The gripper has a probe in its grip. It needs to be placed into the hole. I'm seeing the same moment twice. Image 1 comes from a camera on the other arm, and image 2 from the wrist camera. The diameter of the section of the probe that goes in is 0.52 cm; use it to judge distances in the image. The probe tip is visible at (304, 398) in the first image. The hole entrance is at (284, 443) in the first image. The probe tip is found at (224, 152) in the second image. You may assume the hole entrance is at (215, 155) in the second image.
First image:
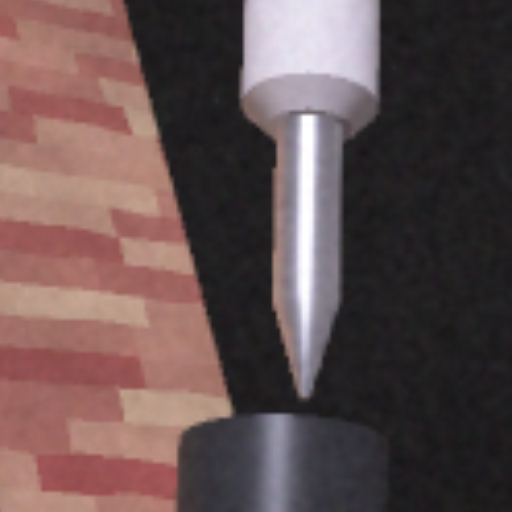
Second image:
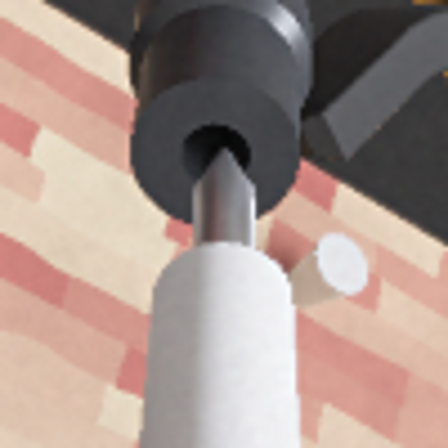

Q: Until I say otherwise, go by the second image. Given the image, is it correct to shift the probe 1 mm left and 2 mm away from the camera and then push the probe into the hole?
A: Yes. It's already straight, so go ahead.
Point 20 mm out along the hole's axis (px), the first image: (291, 200)
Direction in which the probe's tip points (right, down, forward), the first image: [-0.01, 0.97, -0.23]
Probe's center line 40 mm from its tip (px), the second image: (219, 433)
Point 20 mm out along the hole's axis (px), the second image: (208, 273)
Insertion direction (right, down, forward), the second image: [-0.03, -0.52, 0.85]
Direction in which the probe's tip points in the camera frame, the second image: [-0.05, -0.52, 0.85]
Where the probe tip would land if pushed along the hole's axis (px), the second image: (225, 136)
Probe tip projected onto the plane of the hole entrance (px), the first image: (303, 437)
